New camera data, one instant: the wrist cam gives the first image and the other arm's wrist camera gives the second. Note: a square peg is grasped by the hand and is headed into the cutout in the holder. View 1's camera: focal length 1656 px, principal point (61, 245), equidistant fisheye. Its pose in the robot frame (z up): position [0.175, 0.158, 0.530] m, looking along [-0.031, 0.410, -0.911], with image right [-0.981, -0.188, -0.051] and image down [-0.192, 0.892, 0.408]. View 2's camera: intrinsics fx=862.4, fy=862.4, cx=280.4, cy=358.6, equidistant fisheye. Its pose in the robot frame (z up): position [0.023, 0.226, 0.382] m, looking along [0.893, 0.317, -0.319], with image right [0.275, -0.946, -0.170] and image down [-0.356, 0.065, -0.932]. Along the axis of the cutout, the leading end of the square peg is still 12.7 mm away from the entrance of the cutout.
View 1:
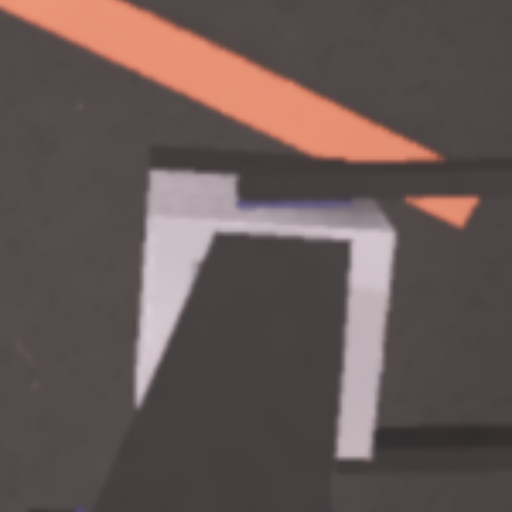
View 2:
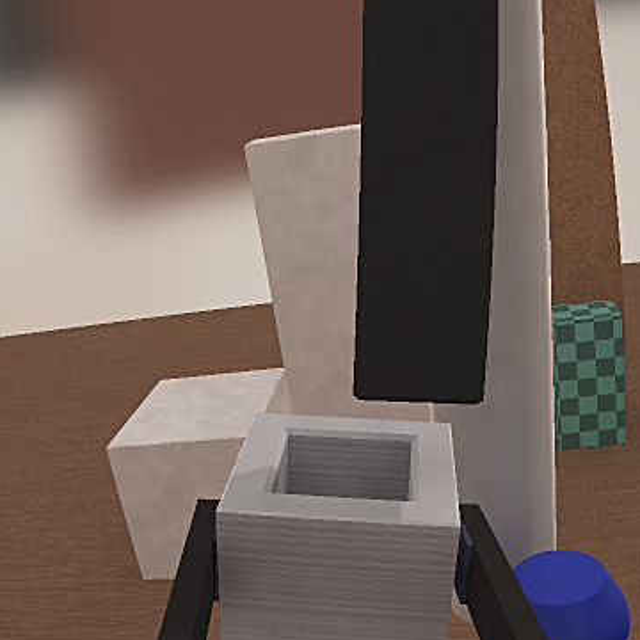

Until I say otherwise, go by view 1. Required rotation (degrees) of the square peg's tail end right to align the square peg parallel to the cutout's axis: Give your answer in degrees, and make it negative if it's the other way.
8
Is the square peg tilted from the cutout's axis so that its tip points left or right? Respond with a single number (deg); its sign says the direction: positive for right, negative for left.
8
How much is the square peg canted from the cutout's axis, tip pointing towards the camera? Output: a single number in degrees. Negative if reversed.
-3
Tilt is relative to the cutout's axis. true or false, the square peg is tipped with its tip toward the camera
false
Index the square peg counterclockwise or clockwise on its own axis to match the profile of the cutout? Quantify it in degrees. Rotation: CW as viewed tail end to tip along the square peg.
2° clockwise
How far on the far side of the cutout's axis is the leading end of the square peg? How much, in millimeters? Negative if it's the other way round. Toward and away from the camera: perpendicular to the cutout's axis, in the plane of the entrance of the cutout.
-9.1
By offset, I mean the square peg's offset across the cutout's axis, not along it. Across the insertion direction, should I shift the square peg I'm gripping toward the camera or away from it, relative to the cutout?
I should shift it away from the camera.
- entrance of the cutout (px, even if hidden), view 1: (265, 341)
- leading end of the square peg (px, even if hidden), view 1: (280, 300)
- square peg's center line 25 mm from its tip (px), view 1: (267, 357)
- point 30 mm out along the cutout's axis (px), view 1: (284, 414)
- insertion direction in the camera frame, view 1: [0.04, -0.24, 0.97]
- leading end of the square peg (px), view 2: (414, 388)
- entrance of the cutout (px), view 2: (345, 461)
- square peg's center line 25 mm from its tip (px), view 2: (422, 216)
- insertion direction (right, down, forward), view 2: [0.00, 0.94, 0.35]
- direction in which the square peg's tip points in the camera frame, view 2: [-0.02, 0.98, 0.21]
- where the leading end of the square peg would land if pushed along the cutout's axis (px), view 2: (409, 465)
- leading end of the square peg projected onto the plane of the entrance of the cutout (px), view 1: (272, 274)
